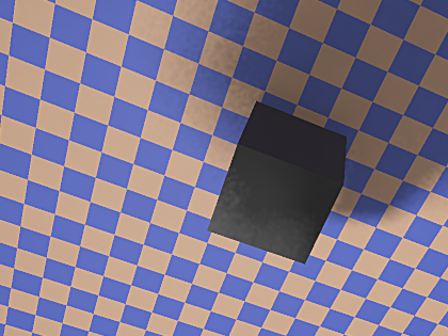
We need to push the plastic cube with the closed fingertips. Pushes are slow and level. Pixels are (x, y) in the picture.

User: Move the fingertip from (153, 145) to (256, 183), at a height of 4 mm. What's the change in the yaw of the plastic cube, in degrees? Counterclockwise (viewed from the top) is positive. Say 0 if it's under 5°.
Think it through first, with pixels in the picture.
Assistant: In the picture, it goes mostly right.
The center of mass is at (280, 181). Projected to the push's height, it's at (284, 165).
The push's line passes below the center of mass.
Pushing right, below the center of mass, turns it counterclockwise.
Answer: 35
